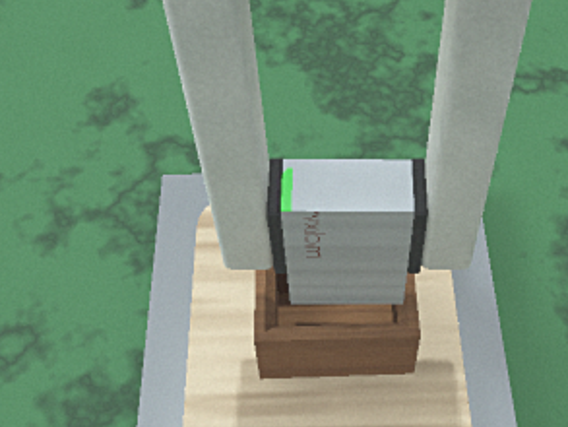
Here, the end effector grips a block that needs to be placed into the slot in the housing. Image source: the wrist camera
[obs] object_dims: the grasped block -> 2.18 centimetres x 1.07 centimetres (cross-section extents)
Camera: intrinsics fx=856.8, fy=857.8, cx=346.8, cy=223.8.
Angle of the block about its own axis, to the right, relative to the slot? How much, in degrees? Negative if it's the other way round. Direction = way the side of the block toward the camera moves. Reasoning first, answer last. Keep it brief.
Across its lower end, its midline runs from (291, 279) to (402, 279)
Matched to the slot, that would run from (291, 281) to (402, 277)
So it's rolled about 3° to the left
=> -3
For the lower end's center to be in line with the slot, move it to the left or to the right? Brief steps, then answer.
Lower end at (346, 279), slot at (335, 290)
Gap along the axis ≈ 5.1 mm
Pushed straight in, it lands at (346, 293)
Its miss has a component of 10.9 px to the right
Scale that way ≈ 4.94 px/mm
Offset = 10.9 / 4.94 = 2.2 mm
=> left
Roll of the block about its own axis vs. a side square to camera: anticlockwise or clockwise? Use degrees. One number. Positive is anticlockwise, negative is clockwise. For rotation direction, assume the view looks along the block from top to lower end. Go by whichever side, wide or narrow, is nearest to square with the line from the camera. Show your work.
Across its lower end, its midline runs from (291, 279) to (402, 279)
Square to the camera, that would run from (291, 279) to (402, 280)
So it's rolled about 0°
=> 0
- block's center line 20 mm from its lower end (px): (347, 223)
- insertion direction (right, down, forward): [-0.02, 0.57, 0.82]
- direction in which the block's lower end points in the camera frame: [0.00, 0.56, 0.83]
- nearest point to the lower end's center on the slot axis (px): (335, 277)
